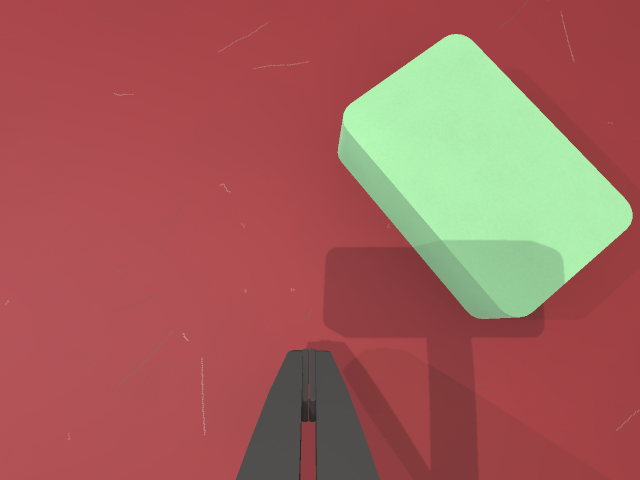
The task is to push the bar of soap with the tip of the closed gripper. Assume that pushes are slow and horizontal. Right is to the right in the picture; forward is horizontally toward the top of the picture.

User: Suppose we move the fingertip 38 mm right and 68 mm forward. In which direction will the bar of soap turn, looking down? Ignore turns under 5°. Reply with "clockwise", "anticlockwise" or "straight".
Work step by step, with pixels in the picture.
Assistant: The push goes from [309, 359] to [418, 160].
In the picture, it goes mostly up.
The center of mass is at [469, 178]. Projected to the push's height, it's at [475, 173].
The push's line passes left of the center of mass.
Pushing up, left of the center of mass, turns it clockwise.
Answer: clockwise
